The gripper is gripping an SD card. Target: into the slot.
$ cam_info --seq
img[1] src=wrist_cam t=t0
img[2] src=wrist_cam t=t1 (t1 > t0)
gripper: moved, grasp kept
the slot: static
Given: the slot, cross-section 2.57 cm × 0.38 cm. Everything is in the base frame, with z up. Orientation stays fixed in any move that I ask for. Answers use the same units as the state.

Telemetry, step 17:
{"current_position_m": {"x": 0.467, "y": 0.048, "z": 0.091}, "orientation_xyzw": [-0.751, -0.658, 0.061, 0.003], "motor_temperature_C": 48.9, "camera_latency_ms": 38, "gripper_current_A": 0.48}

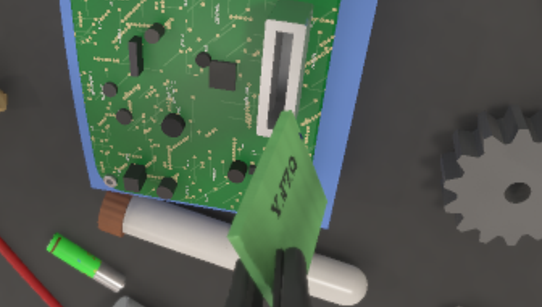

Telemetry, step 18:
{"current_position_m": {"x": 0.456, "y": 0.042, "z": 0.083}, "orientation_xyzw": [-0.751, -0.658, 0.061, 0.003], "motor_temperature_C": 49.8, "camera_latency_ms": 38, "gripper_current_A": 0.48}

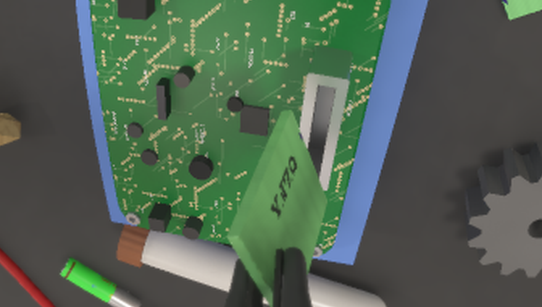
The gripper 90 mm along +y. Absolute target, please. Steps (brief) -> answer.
Now at {"x": 0.456, "y": 0.042, "z": 0.083}
Move by {"x": 0.000, "y": 0.090, "z": 0.000}
x: 0.456 + 0.000 = 0.456
y: 0.042 + 0.090 = 0.132
z: 0.083 + 0.000 = 0.083
Answer: {"x": 0.456, "y": 0.132, "z": 0.083}
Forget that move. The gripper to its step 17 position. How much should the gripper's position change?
{"x": 0.011, "y": 0.006, "z": 0.008}
